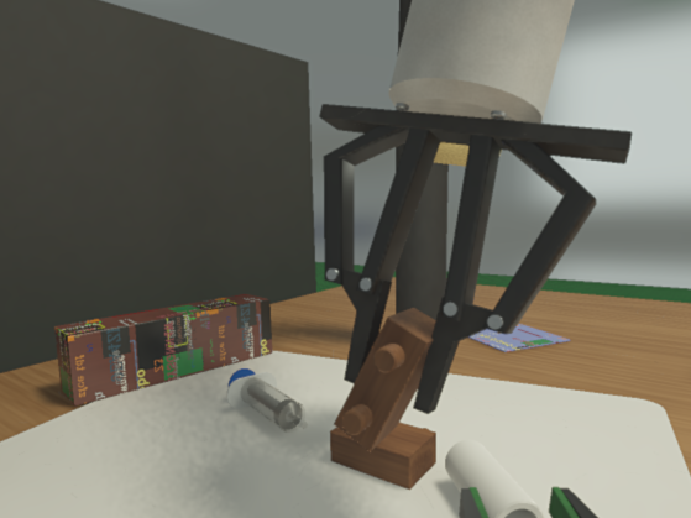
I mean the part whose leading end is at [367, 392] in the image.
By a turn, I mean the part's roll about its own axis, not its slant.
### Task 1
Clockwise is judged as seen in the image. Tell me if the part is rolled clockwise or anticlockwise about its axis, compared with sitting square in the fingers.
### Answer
Clockwise

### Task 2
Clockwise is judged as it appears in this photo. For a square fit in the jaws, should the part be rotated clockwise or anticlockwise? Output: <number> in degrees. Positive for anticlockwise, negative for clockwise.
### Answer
15

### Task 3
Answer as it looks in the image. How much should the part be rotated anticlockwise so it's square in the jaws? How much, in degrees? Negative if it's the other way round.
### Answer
15
